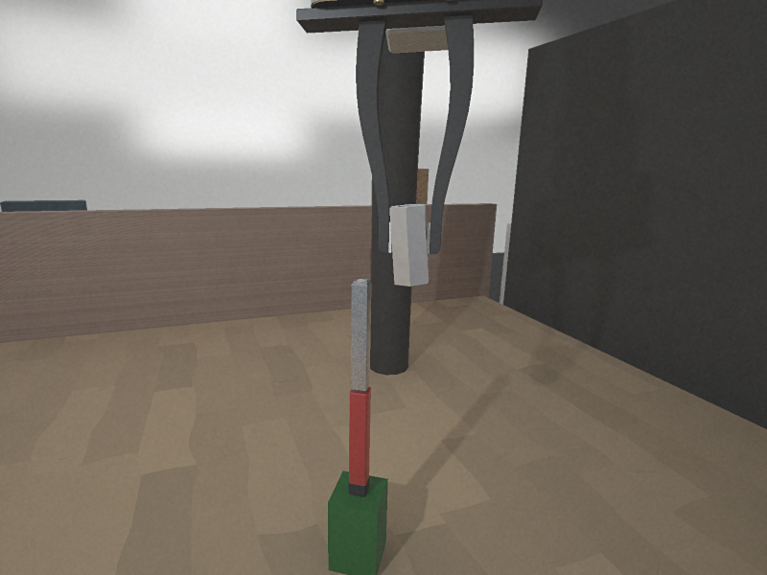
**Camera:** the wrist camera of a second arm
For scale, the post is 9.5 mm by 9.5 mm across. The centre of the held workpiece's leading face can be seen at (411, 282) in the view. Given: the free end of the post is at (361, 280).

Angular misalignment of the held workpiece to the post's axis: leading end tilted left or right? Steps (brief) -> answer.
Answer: Leading end at (411, 282)
30 mm back along its center line: (408, 227)
If it were straight, that would be at (414, 227)
The difference has a component of 5.3 px left
At about 1.87 px/mm, that's 5.3 / 1.87 = 2.8 mm
Its upper end leans asin(2.8 / 30) = 5° that way, so its leading end points right
=> Right
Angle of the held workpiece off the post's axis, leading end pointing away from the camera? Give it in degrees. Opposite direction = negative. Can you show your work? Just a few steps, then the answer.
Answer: If it were straight, the held workpiece would be seen about 75° from end-on
It's seen about 76° from end-on
Its upper end leans 76 - 75 = 1° away from the camera, so its leading end points towards the camera
=> -1
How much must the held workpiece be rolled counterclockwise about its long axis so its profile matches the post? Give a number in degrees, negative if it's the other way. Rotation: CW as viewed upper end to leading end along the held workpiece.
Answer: -4
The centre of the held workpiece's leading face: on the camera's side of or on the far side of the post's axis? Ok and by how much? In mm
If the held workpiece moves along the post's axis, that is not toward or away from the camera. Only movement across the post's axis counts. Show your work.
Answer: Leading end at (411, 282), post at (361, 280)
Gap along the axis ≈ 1.0 mm
Pushed straight on, it lands at (411, 283)
Its miss has a component of 2.2 px towards the camera
Scale that way ≈ 0.45 px/mm
Offset = 2.2 / 0.45 = 4.9 mm
=> Camera's side, 4.9 mm
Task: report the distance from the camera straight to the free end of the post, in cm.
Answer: 25.7 cm
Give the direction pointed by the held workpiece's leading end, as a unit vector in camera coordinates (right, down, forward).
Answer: [0.08, 0.97, 0.24]
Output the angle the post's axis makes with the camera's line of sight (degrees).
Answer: 75 degrees
